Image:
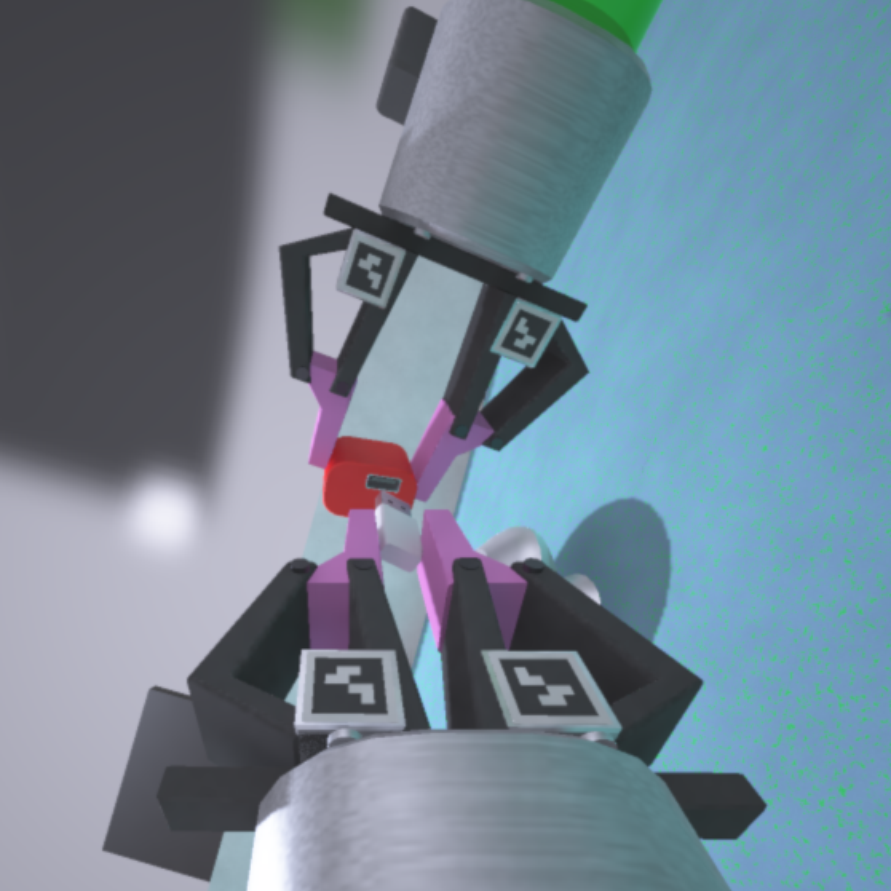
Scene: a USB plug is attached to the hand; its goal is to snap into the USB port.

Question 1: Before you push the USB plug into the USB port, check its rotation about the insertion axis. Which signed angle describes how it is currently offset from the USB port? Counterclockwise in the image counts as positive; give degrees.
-19.1°
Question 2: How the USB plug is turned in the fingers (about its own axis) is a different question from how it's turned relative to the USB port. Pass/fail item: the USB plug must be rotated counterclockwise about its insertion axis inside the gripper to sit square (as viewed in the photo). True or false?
True
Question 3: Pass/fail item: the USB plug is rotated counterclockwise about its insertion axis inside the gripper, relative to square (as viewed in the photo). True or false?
False
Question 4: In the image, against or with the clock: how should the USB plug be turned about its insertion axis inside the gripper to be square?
against the clock
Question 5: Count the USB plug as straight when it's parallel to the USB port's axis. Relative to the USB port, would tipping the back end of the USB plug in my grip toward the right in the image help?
Yes
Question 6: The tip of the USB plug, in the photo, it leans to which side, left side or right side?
right
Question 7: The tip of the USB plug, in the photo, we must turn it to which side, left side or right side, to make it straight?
left
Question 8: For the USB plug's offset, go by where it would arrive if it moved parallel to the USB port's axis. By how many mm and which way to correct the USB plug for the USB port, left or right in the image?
2 mm left
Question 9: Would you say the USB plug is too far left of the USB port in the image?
No
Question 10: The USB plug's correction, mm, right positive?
-2 mm
